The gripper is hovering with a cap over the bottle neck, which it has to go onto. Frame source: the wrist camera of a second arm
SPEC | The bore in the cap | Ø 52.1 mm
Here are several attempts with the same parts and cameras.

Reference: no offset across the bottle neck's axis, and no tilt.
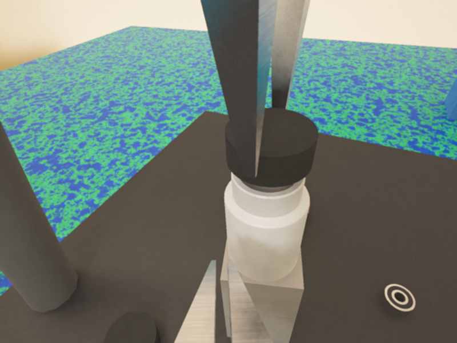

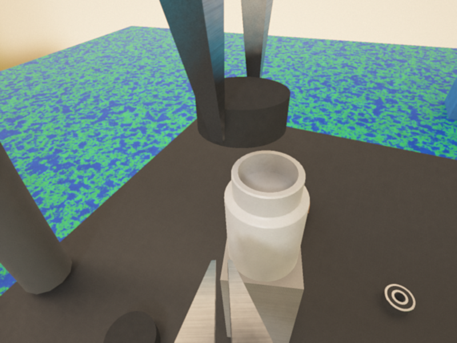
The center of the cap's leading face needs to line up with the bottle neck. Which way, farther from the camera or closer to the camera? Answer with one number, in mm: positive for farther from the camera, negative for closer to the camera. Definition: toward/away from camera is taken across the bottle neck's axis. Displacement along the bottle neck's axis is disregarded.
-6

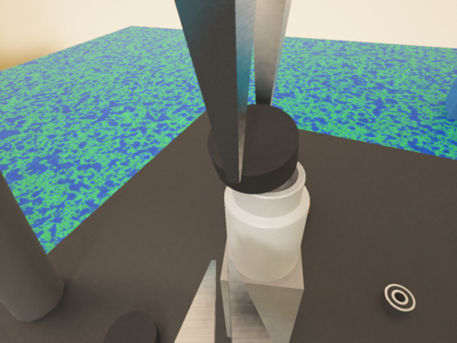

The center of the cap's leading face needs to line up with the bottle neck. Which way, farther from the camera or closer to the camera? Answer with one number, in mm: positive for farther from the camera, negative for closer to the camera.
-3

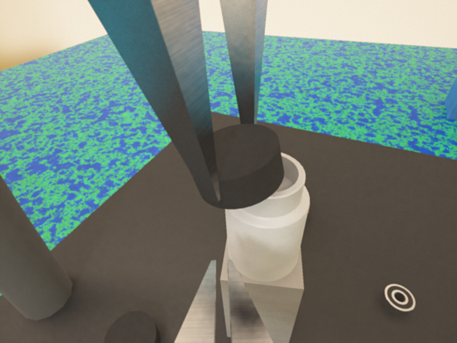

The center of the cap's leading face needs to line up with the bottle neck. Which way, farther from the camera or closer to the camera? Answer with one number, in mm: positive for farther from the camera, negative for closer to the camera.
+13

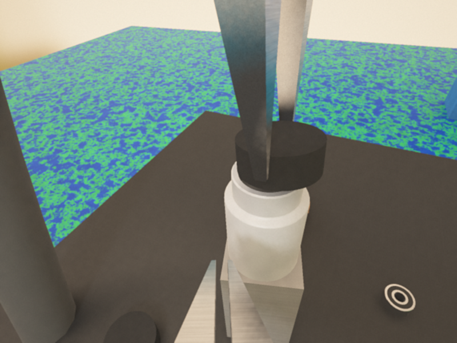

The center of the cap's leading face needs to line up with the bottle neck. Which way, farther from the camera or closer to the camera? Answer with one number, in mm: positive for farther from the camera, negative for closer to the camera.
+2
